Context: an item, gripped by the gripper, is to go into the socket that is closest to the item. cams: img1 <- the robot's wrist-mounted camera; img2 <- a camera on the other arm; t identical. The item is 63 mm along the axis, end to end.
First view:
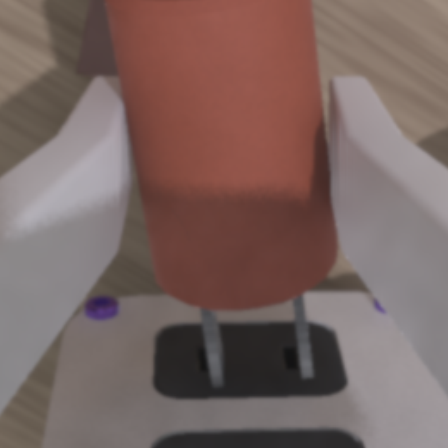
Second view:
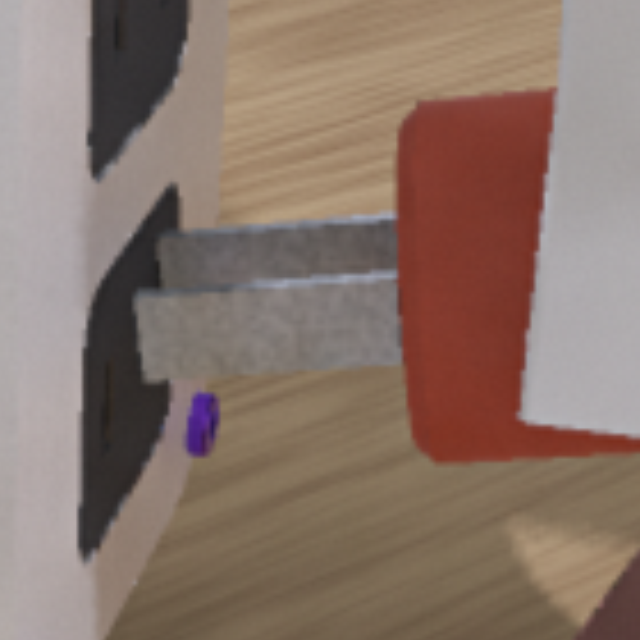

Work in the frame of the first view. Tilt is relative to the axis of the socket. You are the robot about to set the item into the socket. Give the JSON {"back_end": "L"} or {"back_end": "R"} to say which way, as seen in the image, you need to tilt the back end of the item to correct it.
{"back_end": "R"}
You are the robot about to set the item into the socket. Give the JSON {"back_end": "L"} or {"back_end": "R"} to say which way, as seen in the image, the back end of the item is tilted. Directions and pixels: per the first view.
{"back_end": "L"}
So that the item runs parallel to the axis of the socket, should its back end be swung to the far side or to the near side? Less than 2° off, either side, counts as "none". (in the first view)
Far side
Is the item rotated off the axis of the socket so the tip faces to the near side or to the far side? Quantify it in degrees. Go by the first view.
Far side, 9°
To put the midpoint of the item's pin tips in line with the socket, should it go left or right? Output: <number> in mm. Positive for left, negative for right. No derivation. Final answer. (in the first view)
2.1
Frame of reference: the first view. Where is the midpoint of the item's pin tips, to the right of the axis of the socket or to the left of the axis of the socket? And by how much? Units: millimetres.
Right, 2.1 mm
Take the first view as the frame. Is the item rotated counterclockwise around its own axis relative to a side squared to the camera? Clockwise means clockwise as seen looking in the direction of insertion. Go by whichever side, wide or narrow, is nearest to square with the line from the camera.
No
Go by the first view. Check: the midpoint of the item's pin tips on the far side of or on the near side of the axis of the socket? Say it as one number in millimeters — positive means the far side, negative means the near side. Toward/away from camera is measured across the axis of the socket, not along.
-6.1
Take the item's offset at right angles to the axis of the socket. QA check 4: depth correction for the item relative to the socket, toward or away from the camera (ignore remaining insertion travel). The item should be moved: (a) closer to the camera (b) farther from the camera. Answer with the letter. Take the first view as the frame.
b
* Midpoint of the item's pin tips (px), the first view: (262,369)
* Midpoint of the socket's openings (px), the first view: (248,357)
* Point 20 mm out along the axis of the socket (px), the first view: (248,232)
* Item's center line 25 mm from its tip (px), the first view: (241,222)
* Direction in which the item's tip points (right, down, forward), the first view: [0.13, 0.91, 0.40]
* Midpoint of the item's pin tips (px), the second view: (146,305)
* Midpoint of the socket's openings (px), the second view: (131,369)
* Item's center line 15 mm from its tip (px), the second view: (354,289)
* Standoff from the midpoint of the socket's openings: 1.4 mm
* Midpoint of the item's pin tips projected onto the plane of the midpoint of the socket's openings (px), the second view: (127,303)
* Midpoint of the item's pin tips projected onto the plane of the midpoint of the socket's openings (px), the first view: (262,378)
